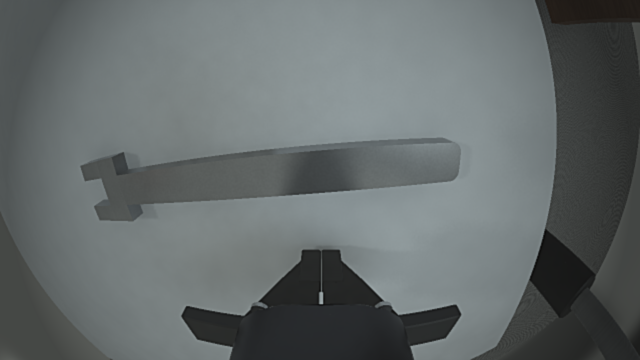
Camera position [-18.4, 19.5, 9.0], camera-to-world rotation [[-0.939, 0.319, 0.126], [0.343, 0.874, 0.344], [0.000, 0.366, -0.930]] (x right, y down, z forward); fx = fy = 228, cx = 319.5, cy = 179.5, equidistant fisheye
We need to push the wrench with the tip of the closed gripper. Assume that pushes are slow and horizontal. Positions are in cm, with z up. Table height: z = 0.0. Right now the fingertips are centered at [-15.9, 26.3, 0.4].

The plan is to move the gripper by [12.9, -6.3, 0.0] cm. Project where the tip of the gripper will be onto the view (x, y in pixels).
[103, 213]

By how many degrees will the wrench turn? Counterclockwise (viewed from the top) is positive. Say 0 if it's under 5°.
0
